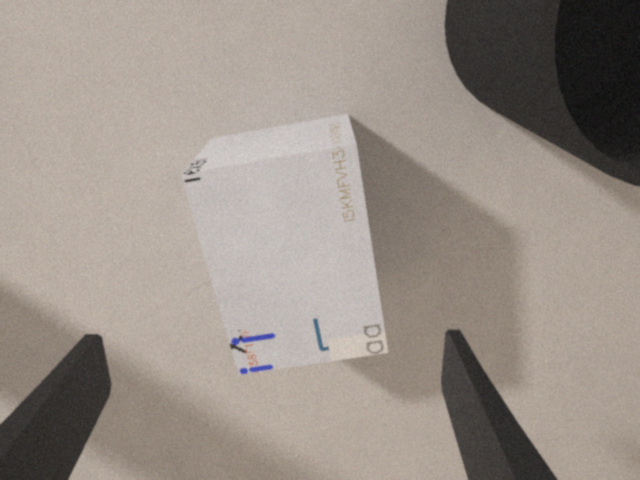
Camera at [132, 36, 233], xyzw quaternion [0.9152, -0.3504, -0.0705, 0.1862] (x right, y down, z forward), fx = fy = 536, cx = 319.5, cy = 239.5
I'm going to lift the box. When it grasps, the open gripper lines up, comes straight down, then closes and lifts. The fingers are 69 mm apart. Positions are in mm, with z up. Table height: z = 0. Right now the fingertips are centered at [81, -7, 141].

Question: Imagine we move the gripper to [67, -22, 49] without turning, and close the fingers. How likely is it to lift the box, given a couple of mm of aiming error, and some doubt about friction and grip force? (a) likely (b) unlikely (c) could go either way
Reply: a

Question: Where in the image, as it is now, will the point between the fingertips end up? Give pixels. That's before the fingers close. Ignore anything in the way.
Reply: [294, 260]

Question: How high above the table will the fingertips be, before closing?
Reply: 49 mm
